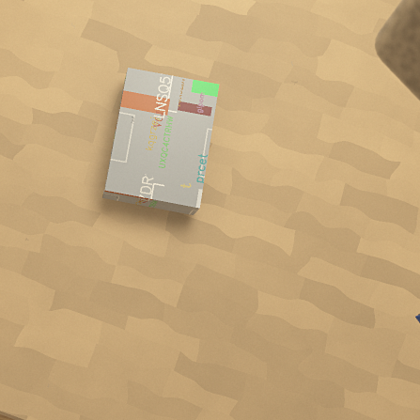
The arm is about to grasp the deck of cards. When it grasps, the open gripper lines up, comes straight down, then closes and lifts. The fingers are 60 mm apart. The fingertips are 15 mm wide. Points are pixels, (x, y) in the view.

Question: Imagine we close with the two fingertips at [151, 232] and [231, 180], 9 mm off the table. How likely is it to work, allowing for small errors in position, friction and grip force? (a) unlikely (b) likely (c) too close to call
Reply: a
